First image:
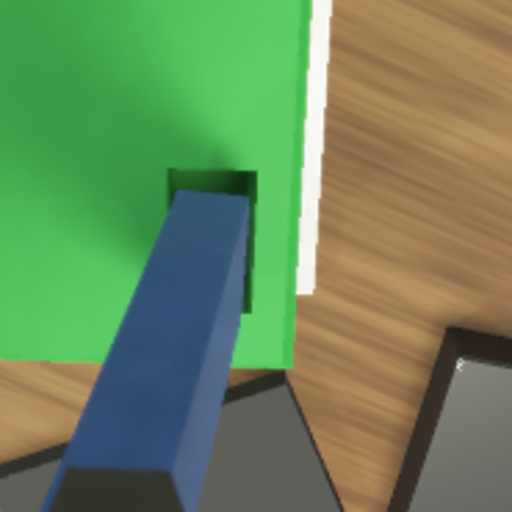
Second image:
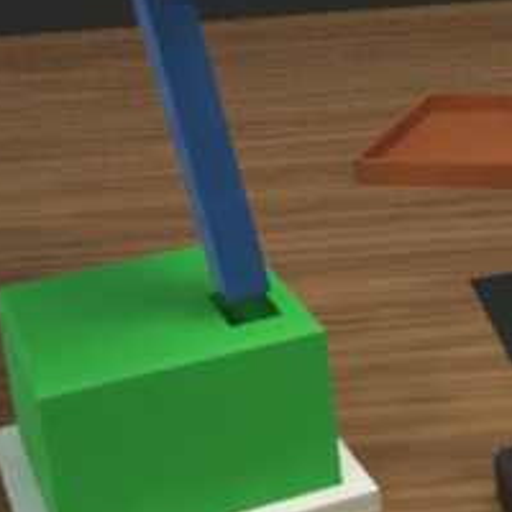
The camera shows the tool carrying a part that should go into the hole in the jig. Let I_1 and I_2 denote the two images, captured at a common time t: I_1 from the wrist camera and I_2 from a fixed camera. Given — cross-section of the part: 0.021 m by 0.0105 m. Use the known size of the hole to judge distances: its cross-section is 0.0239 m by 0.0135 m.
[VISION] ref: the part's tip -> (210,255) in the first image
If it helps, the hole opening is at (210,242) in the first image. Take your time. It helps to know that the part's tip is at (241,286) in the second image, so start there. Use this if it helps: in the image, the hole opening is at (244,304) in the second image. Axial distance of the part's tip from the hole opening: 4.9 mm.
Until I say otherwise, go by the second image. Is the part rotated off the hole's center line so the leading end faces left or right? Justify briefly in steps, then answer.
Leading end at (241,286)
50 mm back along its center line: (189,98)
If it were straight, that would be at (216,91)
The difference has a component of 27.7 px left
At about 4.29 px/mm, that's 27.7 / 4.29 = 6.5 mm
Its tail end leans asin(6.5 / 50) = 7° that way, so its leading end points right
Answer: right
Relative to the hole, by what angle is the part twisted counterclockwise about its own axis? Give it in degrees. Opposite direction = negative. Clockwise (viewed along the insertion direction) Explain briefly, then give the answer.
Across its leading end, its midline runs from (225,291) to (257,280)
Matched to the hole, that would run from (226,291) to (257,280)
So it's rolled about 2° clockwise
Answer: -2
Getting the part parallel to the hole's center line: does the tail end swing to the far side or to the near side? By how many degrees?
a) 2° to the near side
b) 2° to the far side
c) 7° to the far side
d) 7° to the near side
b
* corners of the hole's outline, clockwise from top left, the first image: (167,168), (258,170), (251,313), (165,311)
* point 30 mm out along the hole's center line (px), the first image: (211,334)
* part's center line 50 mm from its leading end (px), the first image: (153,435)
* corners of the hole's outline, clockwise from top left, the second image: (205,294), (256,282), (284,314), (230,327)
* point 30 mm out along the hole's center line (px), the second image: (229,190)
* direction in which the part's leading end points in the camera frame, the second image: [0.19, 0.92, 0.34]
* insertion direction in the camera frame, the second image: [0.07, 0.95, 0.29]
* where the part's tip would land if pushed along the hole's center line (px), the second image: (244,304)
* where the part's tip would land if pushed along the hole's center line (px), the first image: (210,242)
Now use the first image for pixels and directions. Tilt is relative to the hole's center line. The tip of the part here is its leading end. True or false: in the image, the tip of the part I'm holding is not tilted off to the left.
True
